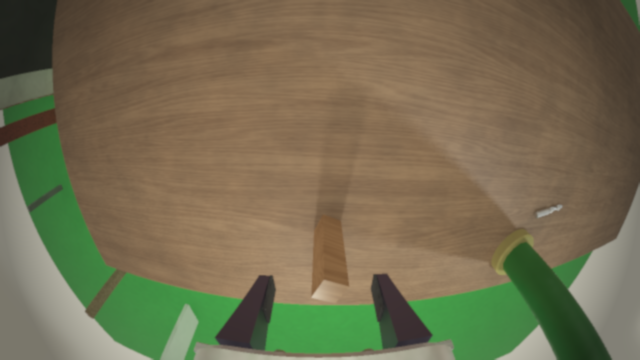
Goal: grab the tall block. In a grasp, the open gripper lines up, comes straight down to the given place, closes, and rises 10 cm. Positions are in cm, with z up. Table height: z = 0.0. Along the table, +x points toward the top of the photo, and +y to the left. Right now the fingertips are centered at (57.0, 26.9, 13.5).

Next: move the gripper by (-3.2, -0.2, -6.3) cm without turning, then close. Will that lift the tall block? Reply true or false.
false

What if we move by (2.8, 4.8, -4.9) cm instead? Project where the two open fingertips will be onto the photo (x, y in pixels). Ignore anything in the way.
(219, 201) and (296, 202)
